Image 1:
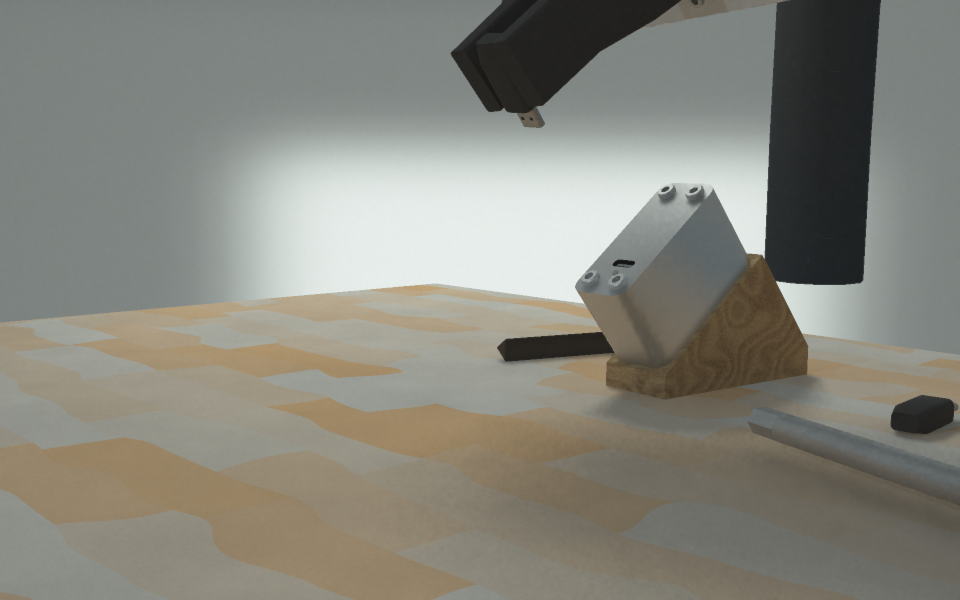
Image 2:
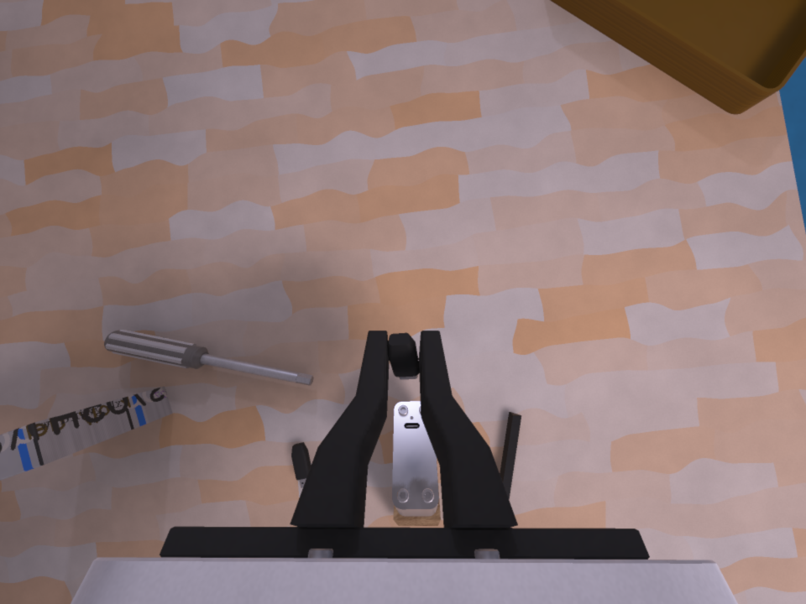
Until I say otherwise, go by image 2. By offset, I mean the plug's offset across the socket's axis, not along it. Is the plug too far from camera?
Yes
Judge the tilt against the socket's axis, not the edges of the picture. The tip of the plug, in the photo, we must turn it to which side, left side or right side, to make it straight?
left
